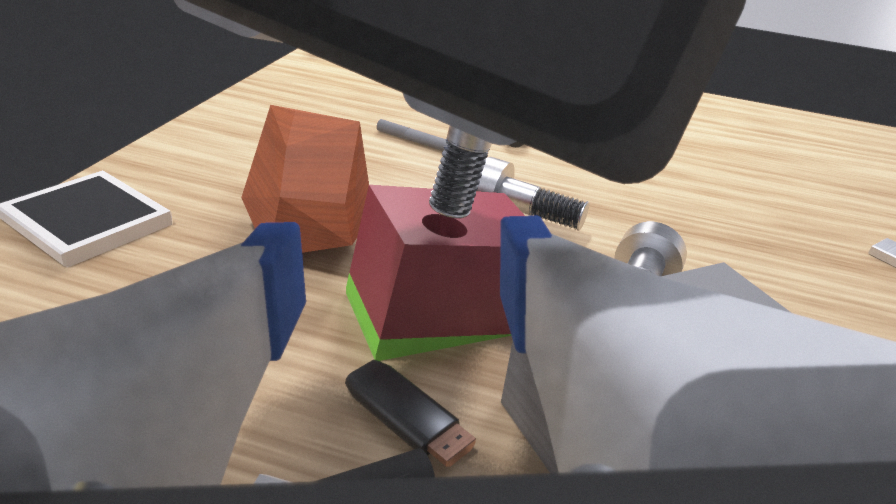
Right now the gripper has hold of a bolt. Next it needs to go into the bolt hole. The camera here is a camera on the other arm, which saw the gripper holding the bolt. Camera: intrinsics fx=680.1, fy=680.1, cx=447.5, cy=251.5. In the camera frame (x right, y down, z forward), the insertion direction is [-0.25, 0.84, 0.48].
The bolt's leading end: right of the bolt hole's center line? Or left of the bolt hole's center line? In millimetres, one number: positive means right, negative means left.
0
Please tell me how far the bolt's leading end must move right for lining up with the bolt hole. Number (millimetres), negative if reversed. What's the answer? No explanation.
0
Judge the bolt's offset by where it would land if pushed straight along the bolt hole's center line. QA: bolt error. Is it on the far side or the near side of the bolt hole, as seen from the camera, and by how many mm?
Near side, 5 mm
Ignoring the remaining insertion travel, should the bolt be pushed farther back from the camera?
Yes.
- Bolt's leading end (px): x=449, y=208
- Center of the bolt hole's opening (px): x=444, y=225
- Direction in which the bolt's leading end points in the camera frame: [-0.25, 0.84, 0.48]
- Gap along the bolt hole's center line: 10 mm
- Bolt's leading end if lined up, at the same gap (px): x=451, y=203
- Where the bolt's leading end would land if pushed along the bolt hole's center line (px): x=442, y=231
